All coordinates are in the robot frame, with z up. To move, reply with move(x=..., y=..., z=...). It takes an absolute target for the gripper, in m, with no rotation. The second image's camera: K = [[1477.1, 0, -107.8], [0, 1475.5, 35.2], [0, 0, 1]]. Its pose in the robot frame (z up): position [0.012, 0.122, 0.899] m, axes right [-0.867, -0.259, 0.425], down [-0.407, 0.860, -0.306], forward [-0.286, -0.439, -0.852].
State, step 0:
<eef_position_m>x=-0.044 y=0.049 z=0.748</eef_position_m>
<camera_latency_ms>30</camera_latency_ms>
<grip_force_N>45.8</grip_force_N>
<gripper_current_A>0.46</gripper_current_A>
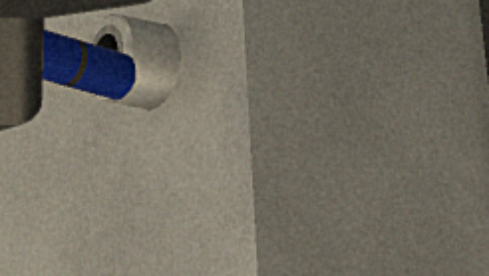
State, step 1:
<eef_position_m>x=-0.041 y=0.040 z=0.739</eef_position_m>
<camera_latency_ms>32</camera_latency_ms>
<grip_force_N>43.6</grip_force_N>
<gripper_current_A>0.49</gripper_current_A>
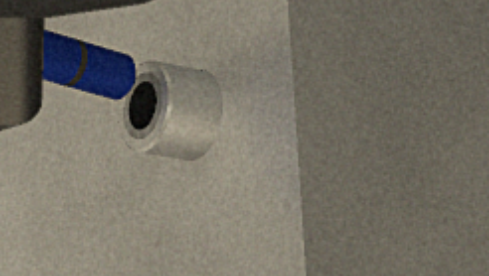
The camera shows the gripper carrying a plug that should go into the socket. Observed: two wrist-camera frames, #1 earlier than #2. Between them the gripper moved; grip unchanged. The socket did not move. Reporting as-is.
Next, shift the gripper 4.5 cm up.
move(x=-0.041, y=0.040, z=0.784)
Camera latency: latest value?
32 ms
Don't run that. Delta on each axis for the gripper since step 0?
x=0.003 y=-0.009 z=-0.009
